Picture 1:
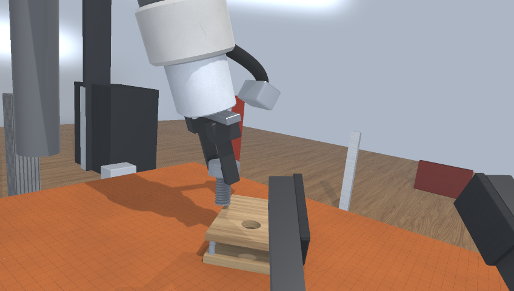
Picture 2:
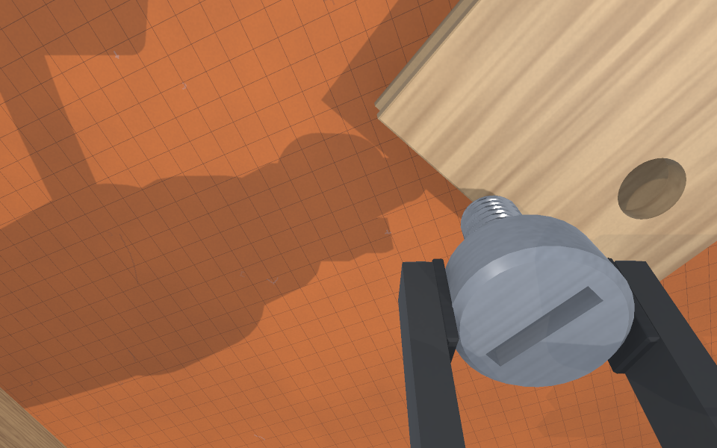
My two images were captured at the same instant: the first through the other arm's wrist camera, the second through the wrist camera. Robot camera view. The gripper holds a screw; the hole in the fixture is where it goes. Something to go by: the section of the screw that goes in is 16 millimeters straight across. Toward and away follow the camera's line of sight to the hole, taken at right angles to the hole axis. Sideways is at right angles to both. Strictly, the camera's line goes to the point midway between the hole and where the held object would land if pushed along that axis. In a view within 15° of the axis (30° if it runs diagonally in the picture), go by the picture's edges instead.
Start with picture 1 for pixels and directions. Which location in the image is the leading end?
(222, 203)
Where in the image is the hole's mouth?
(251, 224)
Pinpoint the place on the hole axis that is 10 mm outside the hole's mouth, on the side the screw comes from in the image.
(252, 214)
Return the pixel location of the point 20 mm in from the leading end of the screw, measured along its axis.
(223, 184)
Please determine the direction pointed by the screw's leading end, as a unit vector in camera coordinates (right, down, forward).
[-0.05, 0.99, 0.11]
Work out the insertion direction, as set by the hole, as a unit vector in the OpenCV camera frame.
[-0.10, 0.98, 0.19]
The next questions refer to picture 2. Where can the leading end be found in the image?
(489, 221)
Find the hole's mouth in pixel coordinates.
(651, 189)
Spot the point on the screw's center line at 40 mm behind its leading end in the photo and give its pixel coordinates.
(535, 316)
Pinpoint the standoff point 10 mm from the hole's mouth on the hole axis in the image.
(679, 203)
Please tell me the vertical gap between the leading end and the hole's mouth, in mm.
4 mm
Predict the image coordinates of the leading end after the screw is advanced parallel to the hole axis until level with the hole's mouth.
(485, 215)
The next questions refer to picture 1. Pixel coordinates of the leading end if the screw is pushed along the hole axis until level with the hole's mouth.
(222, 207)
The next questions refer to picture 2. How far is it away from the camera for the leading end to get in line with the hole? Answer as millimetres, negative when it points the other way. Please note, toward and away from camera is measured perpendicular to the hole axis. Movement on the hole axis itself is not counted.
31
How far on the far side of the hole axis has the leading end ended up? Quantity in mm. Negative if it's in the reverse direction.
-31
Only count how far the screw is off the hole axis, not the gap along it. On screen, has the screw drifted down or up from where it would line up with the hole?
Down
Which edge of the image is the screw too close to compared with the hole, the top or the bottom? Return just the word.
bottom
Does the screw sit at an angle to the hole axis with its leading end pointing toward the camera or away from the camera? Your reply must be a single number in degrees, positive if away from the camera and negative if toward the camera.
4
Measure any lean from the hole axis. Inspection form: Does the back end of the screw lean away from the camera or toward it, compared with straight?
The back end leans 4° toward the camera.
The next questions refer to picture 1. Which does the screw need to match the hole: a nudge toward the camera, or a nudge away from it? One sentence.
It needs a nudge toward the camera.
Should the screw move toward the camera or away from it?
toward
